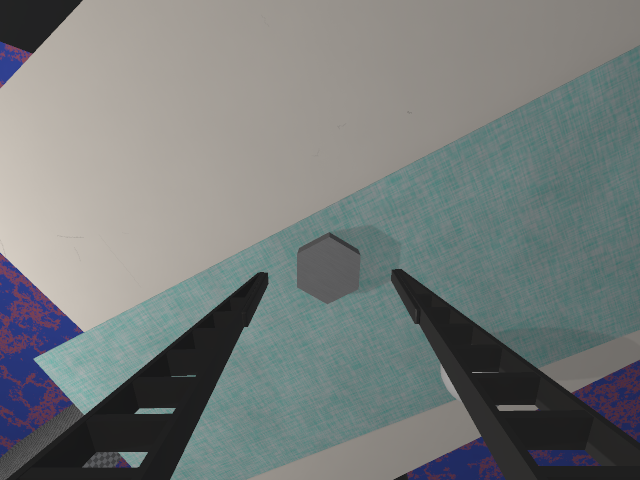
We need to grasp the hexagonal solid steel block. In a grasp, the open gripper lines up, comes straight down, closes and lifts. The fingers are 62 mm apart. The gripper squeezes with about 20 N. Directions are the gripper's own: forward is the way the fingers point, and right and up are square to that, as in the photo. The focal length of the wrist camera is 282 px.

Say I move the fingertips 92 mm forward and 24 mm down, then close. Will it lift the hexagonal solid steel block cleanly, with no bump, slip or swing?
Yes.

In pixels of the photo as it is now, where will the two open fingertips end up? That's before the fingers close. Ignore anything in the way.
(292, 260) and (366, 259)

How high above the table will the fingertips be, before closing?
12 mm

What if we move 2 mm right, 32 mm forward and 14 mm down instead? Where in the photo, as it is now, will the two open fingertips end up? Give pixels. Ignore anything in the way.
(282, 278) and (381, 276)

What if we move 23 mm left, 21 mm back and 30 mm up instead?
(195, 232) and (346, 228)
